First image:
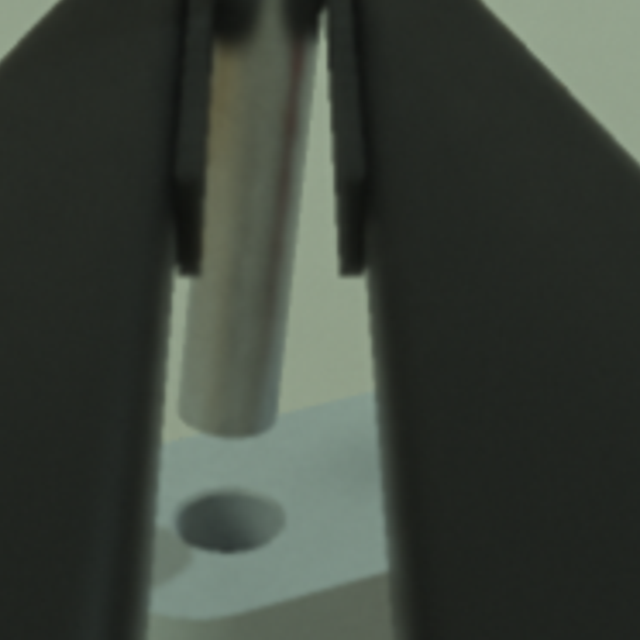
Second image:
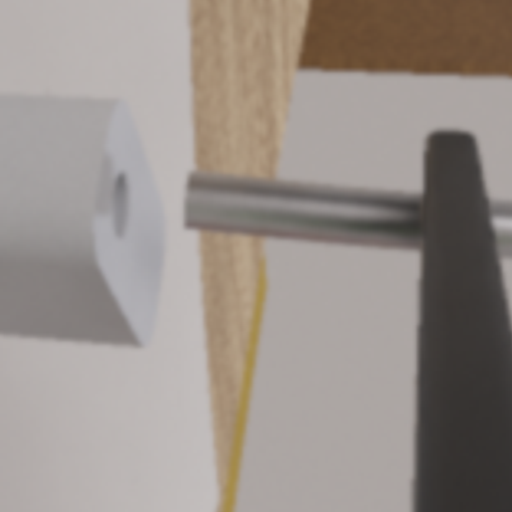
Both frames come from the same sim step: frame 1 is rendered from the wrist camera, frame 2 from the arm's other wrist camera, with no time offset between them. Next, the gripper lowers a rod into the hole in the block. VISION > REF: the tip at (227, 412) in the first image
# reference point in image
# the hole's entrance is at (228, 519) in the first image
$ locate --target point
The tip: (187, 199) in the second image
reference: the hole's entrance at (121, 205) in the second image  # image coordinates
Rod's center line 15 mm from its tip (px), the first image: (247, 218)
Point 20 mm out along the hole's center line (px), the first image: (226, 269)
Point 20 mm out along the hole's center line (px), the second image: (288, 213)
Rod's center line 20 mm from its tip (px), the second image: (355, 216)
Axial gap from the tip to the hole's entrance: 7.7 mm
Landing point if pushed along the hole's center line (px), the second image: (124, 196)
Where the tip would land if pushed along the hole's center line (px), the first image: (227, 506)

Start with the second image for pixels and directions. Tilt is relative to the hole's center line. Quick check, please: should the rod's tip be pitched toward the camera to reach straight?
No

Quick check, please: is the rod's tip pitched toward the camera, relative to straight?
Yes

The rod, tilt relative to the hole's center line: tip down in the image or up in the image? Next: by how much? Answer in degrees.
Up, 3 degrees

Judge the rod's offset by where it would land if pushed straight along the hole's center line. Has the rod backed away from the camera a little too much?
Yes

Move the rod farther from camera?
No

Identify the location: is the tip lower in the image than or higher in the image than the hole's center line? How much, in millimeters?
Higher, 1.1 mm
